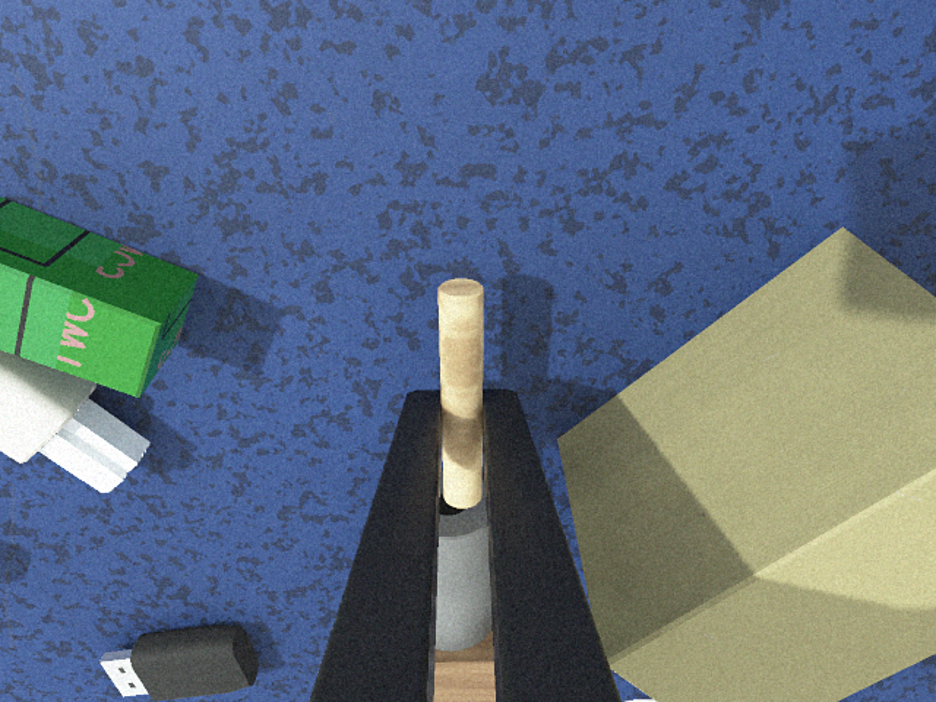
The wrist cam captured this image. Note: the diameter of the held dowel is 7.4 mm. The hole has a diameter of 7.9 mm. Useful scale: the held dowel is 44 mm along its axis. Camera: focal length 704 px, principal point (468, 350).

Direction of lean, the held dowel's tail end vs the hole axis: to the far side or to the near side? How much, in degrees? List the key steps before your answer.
Leading end at (462, 496)
30 mm back along its center line: (461, 363)
If it were straight, that would be at (461, 363)
The difference has a component of 0.0 px to the far side
At about 3.07 px/mm, that's 0.0 / 3.07 = 0.0 mm
Its tail end leans asin(0.0 / 30) = 0° that way
=> 0°
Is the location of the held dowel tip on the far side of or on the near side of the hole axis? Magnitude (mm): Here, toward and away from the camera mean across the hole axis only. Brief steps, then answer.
Leading end at (462, 496), hole at (448, 501)
Gap along the axis ≈ 4.2 mm
Pushed straight in, it lands at (463, 512)
Its miss has a component of 11.5 px to the near side
Scale that way ≈ 3.55 px/mm
Offset = 11.5 / 3.55 = 3.2 mm
=> near side, 3.2 mm
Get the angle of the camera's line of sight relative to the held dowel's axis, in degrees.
48°
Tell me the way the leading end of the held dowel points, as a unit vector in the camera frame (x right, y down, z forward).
[0.00, 0.86, 0.51]
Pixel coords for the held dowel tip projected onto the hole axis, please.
(448, 485)
